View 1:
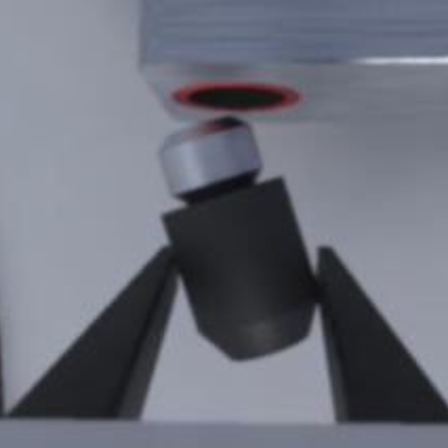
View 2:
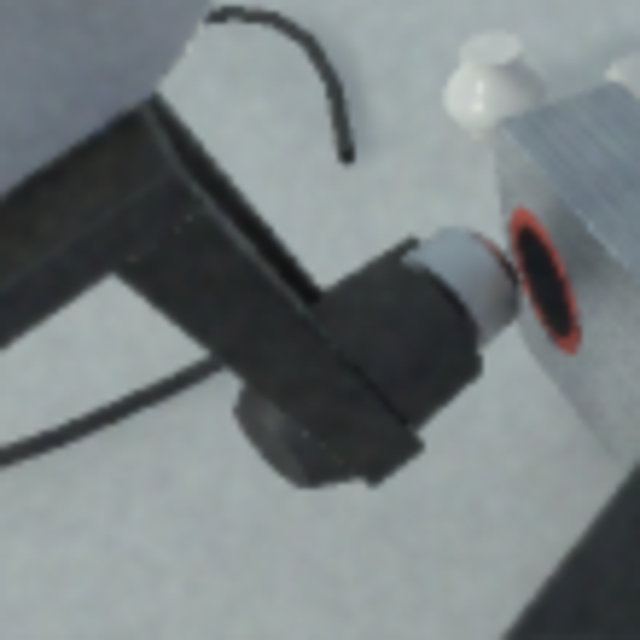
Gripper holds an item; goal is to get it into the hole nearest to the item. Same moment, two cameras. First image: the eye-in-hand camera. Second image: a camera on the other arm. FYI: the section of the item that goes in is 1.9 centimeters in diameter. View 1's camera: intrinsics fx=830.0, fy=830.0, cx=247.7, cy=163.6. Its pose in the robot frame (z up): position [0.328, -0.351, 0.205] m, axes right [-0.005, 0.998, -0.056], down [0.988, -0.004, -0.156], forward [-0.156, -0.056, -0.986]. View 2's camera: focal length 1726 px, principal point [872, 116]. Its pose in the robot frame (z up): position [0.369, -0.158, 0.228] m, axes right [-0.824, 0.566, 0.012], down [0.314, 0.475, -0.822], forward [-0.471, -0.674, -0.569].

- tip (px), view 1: [199, 125]
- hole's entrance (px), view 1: [236, 97]
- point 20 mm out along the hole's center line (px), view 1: [235, 199]
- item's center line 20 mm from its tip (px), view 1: [231, 224]
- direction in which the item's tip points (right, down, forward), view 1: [-0.31, -0.95, 0.01]
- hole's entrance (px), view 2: [544, 281]
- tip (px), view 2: [491, 262]
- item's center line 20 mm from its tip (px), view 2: [397, 342]
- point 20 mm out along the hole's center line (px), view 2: [427, 327]
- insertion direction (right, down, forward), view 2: [0.82, -0.31, 0.47]
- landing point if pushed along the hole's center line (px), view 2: [525, 250]
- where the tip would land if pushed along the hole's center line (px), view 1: [199, 96]

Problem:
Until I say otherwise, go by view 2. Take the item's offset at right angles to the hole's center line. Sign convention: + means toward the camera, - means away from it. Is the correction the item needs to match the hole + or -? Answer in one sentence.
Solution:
The correction is +.

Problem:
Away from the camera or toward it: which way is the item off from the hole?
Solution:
away

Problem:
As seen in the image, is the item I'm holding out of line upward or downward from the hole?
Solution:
upward

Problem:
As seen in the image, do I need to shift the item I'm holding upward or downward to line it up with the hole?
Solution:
downward

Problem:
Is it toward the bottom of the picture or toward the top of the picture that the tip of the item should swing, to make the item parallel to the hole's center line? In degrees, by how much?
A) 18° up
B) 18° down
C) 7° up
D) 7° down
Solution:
B

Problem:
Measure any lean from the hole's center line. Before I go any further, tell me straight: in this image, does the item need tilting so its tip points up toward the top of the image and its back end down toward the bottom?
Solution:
No

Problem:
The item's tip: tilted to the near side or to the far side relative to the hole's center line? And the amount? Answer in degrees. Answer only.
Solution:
8° to the far side

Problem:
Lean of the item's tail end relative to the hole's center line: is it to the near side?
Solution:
yes

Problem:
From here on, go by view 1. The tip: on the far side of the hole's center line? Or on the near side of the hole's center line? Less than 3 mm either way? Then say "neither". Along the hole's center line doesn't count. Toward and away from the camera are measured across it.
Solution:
neither
